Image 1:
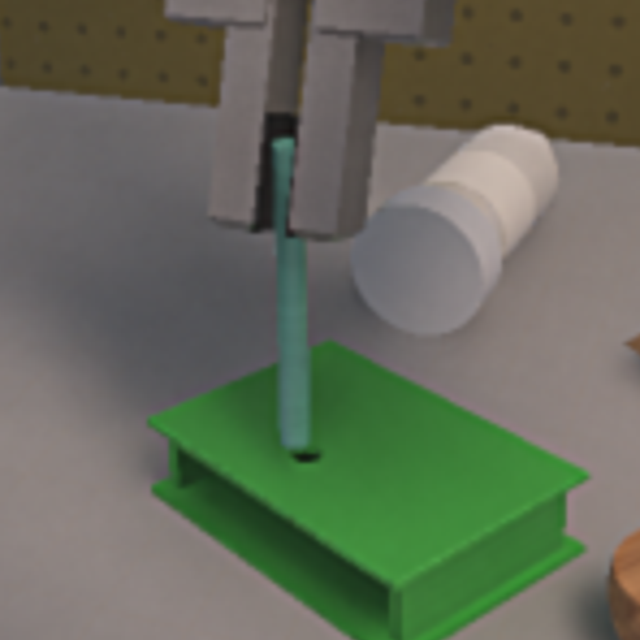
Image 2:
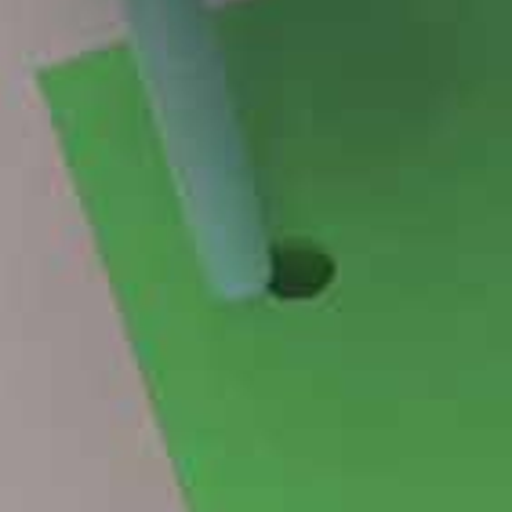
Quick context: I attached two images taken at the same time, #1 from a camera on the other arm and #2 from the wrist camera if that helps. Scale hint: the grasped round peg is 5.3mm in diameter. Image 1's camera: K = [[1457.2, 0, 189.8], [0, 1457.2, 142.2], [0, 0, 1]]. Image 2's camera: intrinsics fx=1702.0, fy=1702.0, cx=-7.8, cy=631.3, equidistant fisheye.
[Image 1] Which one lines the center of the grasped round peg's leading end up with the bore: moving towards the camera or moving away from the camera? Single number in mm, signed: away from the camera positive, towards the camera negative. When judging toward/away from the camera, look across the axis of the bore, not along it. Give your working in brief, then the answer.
Image 1: tip at (294, 440), bore at (306, 453)
Image 2: tip at (237, 270), bore at (296, 268)
Let g be the gap along the axis, d the offset away from image 1's camera, and s the offset to the right in image 1
s ≈ -2.0 mm
In image 1 it looks 2.4 mm out along the axis: 0.84 g + 0.54 d = 2.4
In image 2 it looks -4.4 mm across the axis (right is positive): 0.53 d + 0.85 s = -4.4
Solving: g = 6.1 mm, d = -5.1 mm
=> 5.1
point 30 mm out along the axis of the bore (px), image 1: (303, 308)
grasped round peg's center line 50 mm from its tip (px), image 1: (289, 184)
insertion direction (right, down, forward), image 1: [0.04, 0.94, 0.35]
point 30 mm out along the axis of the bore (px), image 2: (240, 17)
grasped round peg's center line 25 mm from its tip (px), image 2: (178, 57)
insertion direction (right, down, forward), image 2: [0.27, 0.37, 0.89]
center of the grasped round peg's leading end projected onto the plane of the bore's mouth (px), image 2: (249, 313)
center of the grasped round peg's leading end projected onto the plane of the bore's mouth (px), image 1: (295, 469)
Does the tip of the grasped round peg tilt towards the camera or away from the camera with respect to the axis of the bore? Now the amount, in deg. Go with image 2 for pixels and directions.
0°
